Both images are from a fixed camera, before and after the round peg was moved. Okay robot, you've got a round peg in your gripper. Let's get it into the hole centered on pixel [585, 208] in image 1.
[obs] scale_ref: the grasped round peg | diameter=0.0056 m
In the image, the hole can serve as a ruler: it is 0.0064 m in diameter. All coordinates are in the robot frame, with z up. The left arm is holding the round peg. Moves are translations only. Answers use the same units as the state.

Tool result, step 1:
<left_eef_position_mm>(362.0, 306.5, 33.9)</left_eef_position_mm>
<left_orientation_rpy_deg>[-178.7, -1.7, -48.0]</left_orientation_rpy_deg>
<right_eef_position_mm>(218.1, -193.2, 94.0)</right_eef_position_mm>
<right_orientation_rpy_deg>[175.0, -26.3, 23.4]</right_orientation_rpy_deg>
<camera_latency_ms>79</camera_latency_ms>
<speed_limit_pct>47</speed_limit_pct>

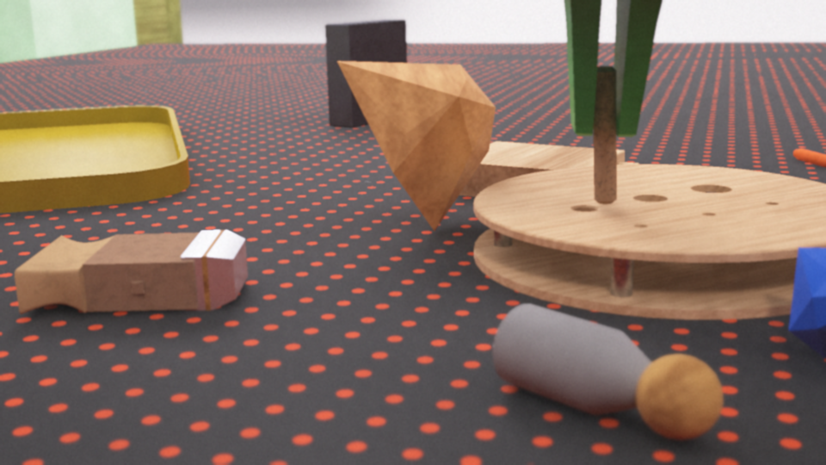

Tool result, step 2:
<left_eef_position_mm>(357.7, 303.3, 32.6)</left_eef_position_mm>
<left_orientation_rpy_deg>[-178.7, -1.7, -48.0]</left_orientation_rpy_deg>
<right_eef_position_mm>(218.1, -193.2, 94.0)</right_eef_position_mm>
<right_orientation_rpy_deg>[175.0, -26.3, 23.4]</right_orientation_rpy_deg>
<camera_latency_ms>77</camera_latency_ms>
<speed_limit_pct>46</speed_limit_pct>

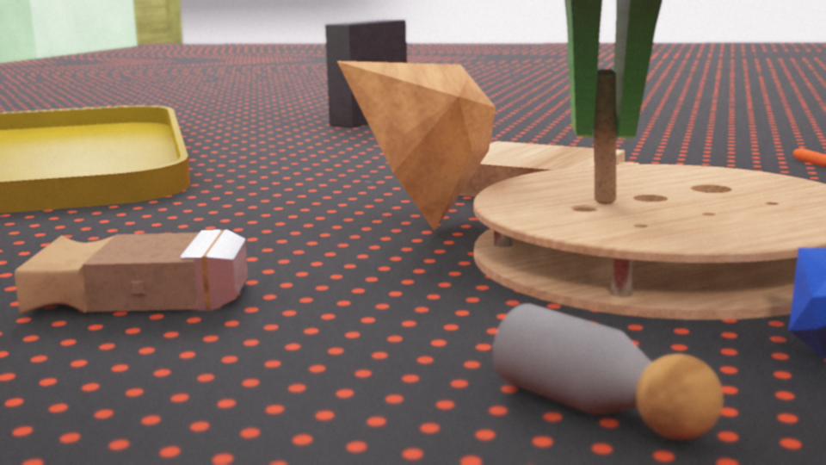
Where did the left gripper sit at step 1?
(362.0, 306.5, 33.9)
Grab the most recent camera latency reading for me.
77 ms
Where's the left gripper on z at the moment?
32.6 mm
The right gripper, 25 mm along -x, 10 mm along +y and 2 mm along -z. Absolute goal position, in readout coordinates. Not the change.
(193.1, -183.2, 92.0)
